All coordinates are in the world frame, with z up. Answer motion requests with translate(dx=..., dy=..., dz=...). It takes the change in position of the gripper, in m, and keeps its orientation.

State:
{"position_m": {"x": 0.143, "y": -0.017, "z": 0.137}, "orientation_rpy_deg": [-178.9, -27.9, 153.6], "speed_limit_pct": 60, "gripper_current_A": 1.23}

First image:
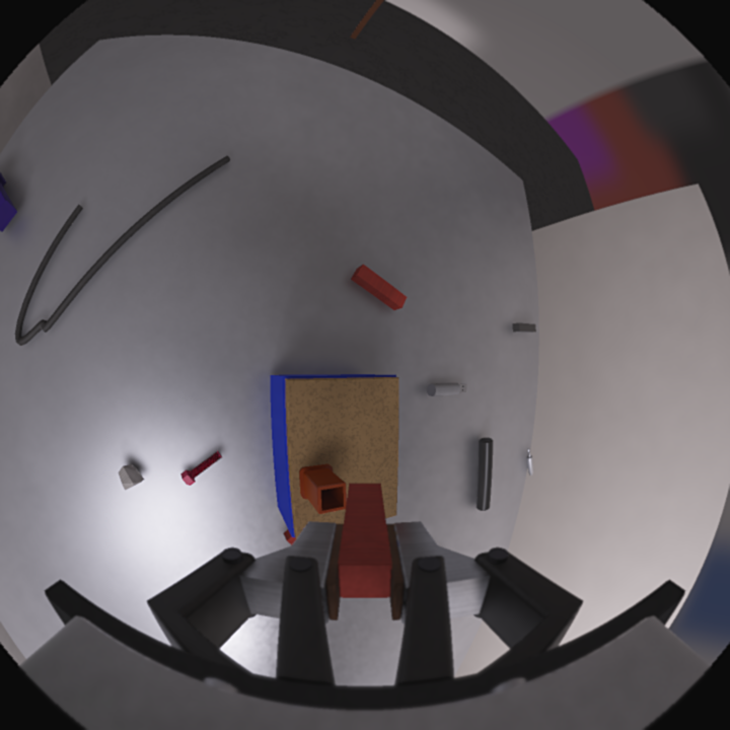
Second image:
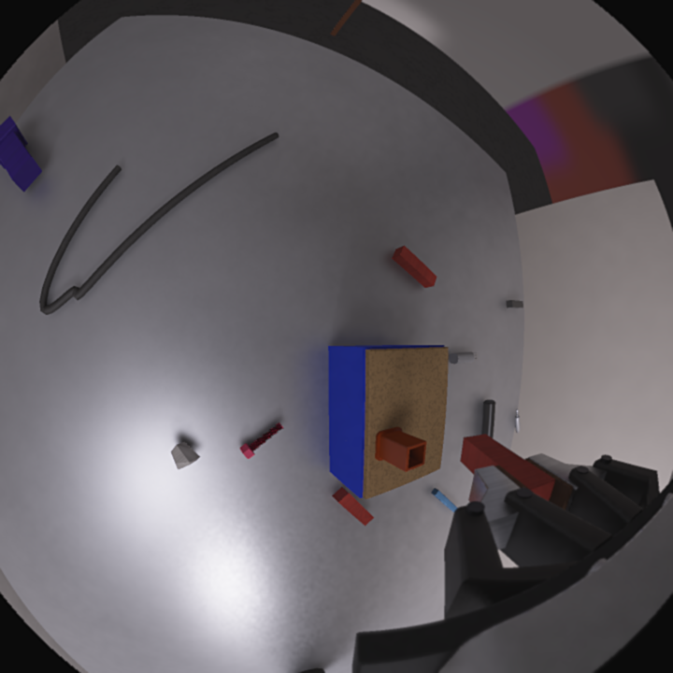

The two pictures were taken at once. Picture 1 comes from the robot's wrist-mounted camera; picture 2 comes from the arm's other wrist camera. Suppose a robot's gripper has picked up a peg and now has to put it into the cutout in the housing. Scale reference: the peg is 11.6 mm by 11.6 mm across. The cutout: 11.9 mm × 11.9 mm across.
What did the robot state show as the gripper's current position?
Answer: {"x": 0.143, "y": -0.017, "z": 0.137}
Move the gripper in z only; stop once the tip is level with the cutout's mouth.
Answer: translate(dx=0.000, dy=0.000, dz=-0.036)
